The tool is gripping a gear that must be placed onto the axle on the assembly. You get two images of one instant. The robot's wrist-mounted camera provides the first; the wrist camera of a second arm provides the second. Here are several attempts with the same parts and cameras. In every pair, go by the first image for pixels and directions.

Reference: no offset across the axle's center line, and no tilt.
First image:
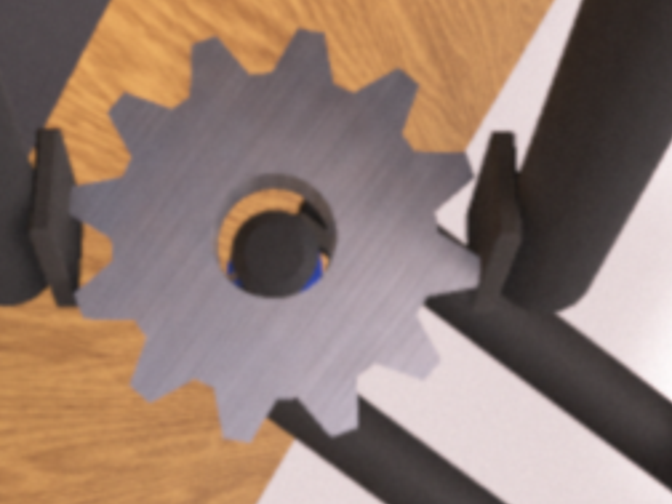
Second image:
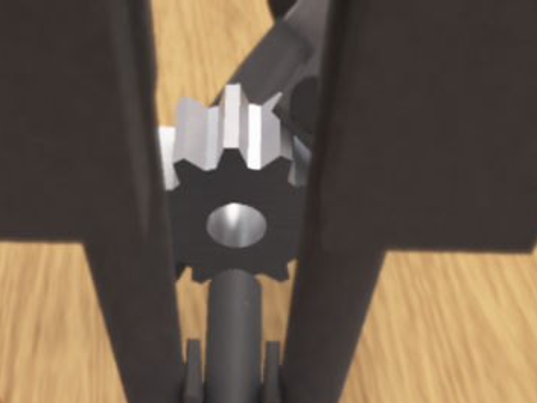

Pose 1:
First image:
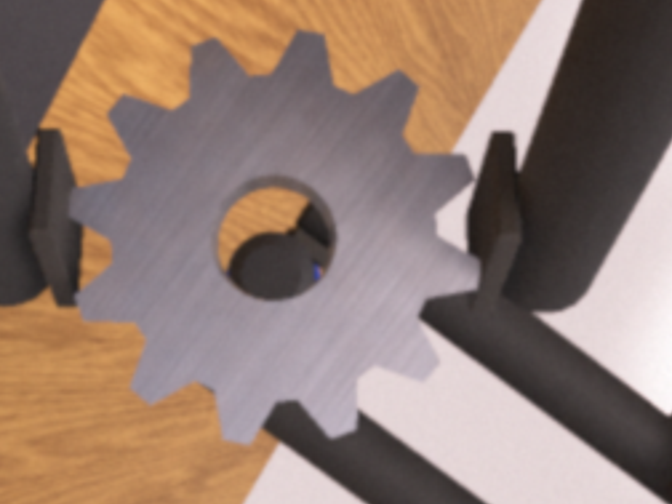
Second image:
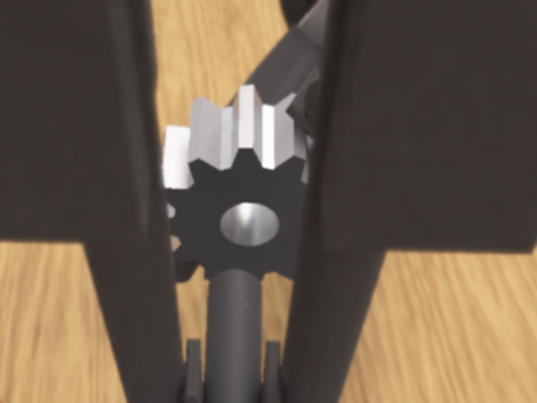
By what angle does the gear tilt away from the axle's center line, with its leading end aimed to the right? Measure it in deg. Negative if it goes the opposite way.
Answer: 0

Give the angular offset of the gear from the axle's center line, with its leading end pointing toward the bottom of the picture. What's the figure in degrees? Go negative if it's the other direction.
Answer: 0

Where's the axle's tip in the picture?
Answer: [271, 274]

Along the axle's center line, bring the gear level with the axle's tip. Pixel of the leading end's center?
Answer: [274, 249]

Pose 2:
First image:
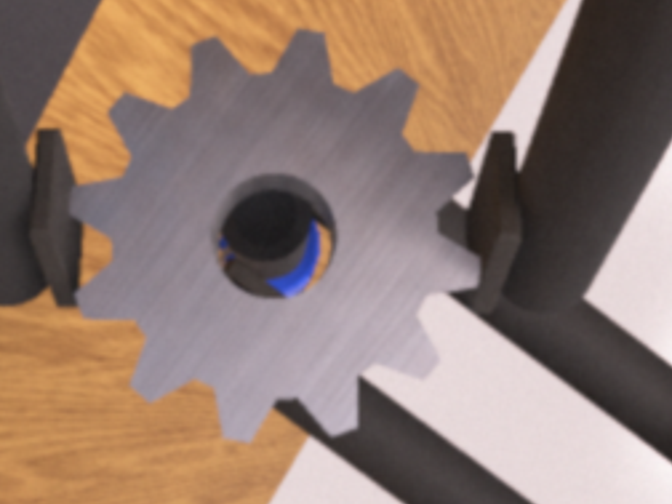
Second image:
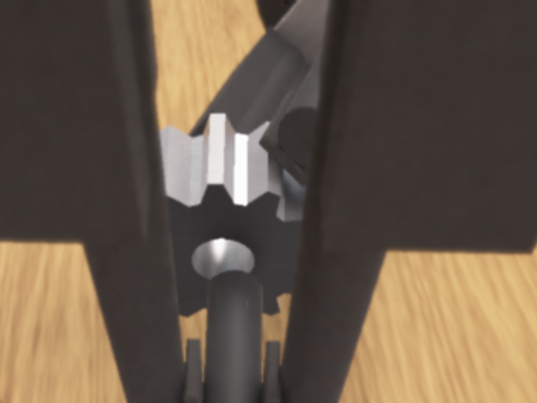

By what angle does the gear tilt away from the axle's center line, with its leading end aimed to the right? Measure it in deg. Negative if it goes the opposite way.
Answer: 0

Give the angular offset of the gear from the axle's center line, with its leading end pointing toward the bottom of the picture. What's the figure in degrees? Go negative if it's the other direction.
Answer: -1

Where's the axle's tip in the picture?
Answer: [264, 212]

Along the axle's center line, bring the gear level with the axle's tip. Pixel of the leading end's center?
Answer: [274, 247]

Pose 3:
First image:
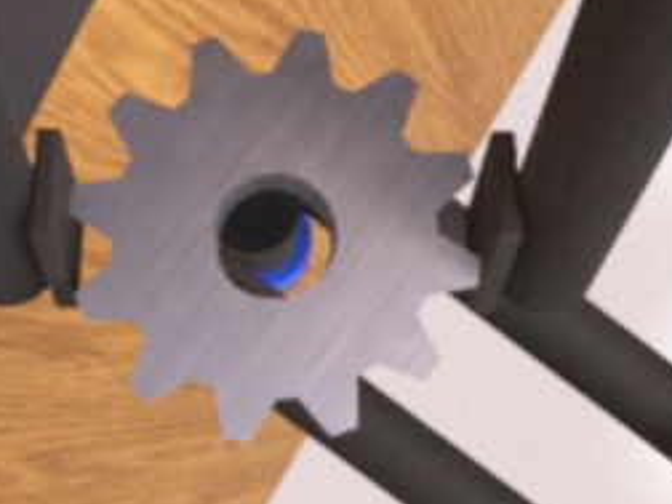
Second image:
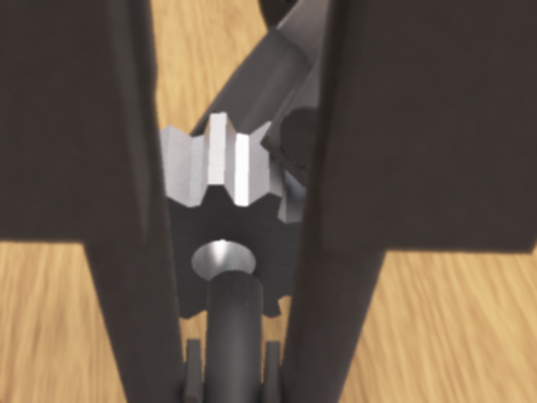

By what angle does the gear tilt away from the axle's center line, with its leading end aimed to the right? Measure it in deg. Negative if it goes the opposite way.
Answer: 0

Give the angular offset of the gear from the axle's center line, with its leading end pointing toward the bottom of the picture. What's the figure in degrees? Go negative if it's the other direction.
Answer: 0

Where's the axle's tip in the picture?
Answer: [252, 203]

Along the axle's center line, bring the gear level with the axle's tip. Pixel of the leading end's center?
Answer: [274, 246]

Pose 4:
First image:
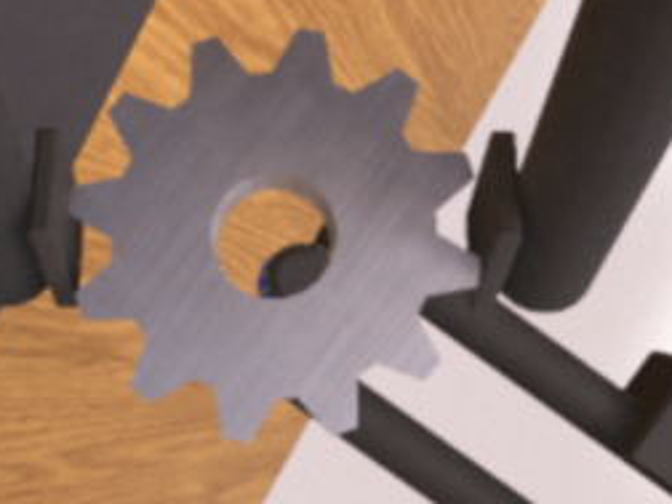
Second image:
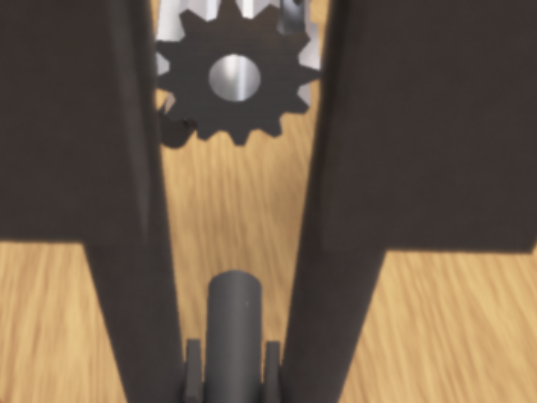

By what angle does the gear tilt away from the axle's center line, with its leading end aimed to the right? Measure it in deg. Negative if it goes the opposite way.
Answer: 0

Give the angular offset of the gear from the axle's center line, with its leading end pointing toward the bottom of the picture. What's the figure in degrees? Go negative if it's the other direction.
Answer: 0

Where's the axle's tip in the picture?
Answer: [300, 276]

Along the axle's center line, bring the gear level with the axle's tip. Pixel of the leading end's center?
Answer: [274, 269]

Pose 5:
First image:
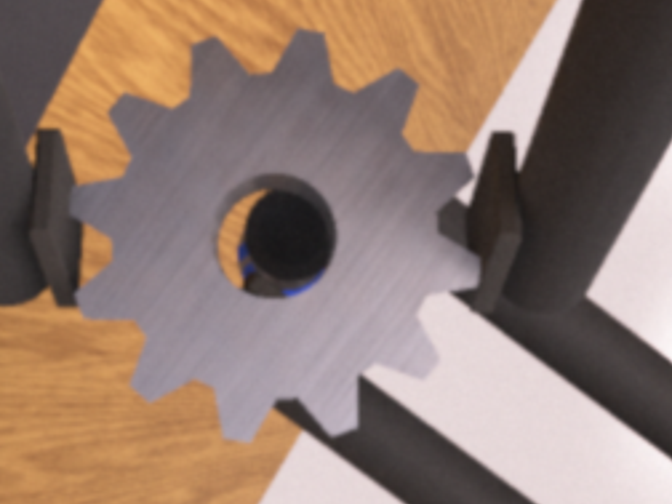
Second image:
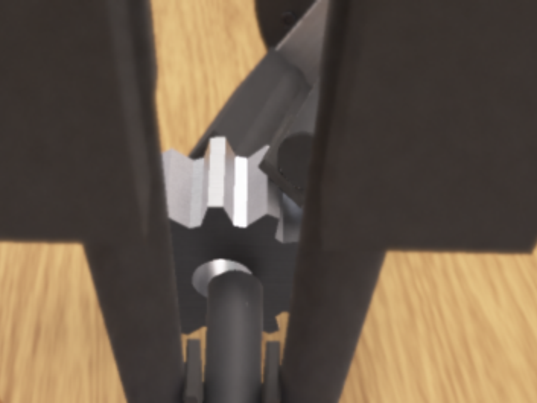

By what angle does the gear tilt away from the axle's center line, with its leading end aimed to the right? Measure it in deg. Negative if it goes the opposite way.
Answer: 0

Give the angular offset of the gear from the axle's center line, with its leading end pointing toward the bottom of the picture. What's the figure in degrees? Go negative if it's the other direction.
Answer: 0

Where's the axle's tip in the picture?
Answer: [292, 232]

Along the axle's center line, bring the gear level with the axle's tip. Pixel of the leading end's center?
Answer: [274, 246]
